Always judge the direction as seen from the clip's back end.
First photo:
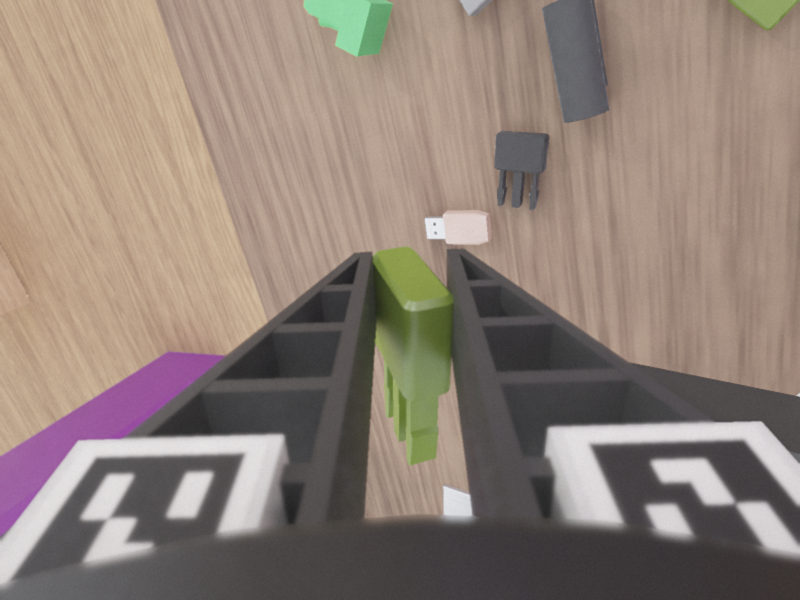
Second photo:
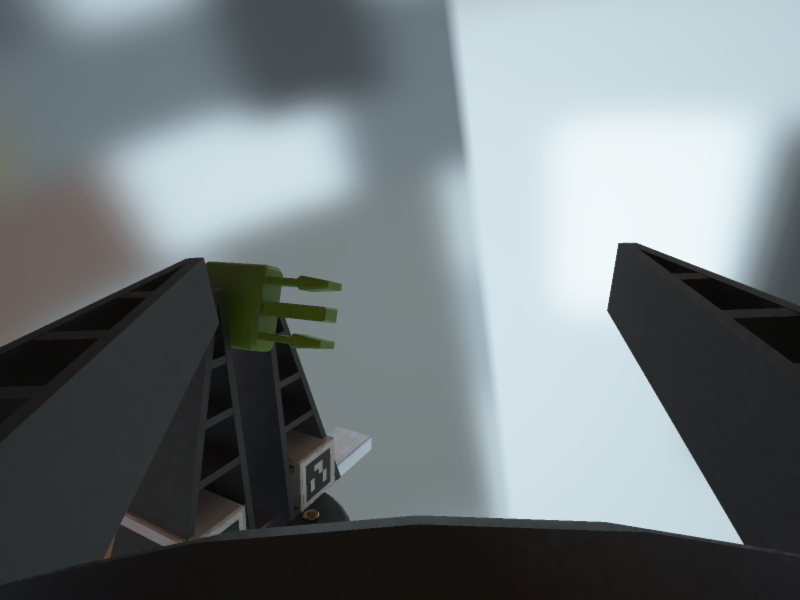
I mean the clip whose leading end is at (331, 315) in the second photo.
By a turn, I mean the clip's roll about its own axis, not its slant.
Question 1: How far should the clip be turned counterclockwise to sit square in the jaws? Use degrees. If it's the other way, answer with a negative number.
-19

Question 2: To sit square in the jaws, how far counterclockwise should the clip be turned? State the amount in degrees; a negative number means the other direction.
-19
